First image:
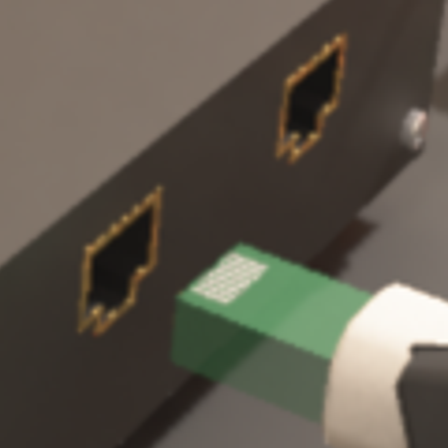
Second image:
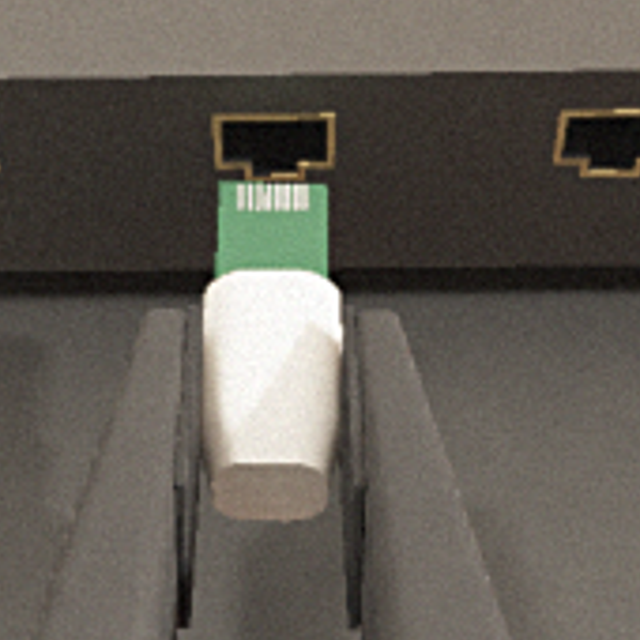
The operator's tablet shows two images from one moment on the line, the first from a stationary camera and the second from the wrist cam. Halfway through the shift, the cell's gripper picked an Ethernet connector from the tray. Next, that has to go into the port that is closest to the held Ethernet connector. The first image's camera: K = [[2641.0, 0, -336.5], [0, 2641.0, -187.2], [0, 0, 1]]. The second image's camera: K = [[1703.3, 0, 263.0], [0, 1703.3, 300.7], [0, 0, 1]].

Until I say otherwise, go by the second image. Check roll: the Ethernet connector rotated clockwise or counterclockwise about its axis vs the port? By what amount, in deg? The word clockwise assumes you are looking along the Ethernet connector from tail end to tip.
1° clockwise
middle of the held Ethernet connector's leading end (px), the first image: (203, 301)
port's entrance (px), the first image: (120, 259)
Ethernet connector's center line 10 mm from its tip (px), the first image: (306, 342)
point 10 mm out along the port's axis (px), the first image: (219, 299)
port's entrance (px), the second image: (274, 141)
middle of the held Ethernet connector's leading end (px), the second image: (273, 202)
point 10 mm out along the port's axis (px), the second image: (273, 207)
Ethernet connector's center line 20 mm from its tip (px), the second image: (271, 345)
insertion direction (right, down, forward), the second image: [0.01, -0.78, 0.62]
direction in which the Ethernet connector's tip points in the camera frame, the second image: [0.01, -0.77, 0.63]
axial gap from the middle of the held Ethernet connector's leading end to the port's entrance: 9 mm
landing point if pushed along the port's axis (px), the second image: (273, 146)
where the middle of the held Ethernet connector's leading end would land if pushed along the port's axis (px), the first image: (119, 267)
